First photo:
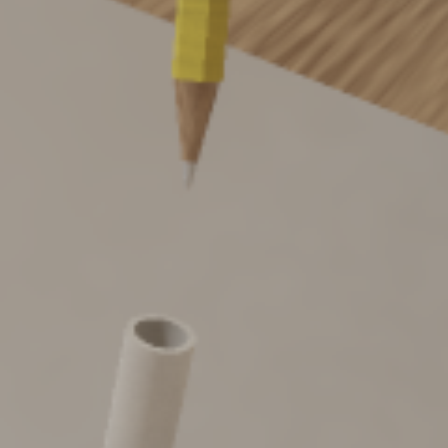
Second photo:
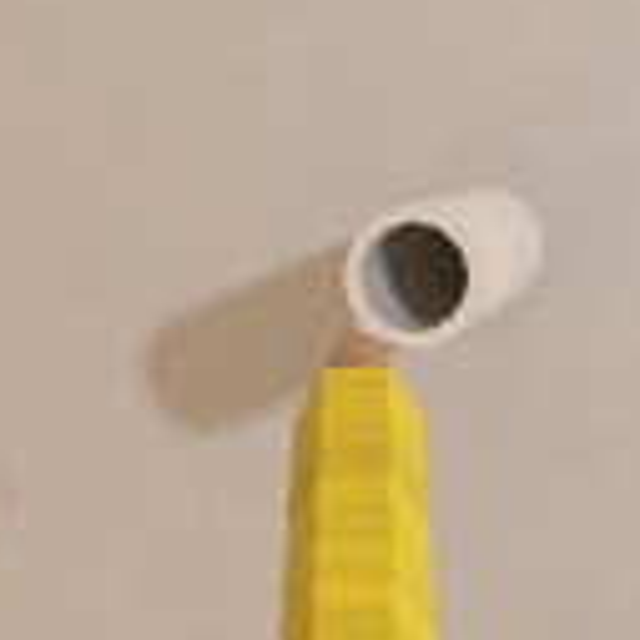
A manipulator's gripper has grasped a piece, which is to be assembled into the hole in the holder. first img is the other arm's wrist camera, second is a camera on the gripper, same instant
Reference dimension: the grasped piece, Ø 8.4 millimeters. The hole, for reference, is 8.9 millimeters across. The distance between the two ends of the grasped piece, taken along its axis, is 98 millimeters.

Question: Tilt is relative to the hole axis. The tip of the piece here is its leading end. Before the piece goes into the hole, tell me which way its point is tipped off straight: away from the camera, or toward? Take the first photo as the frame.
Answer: Toward
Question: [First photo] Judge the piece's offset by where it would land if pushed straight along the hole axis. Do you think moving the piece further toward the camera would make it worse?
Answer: No
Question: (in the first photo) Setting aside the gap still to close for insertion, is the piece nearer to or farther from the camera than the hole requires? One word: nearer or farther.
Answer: farther
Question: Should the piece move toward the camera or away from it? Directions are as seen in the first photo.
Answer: toward
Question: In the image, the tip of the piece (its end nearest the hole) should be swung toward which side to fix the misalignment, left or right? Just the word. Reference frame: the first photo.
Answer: left
